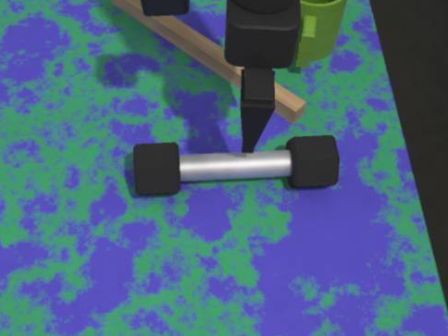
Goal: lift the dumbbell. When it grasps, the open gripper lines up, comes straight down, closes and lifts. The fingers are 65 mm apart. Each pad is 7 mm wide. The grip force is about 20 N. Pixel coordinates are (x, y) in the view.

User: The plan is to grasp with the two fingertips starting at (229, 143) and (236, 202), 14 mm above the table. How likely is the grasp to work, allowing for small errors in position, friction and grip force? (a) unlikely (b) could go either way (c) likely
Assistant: c
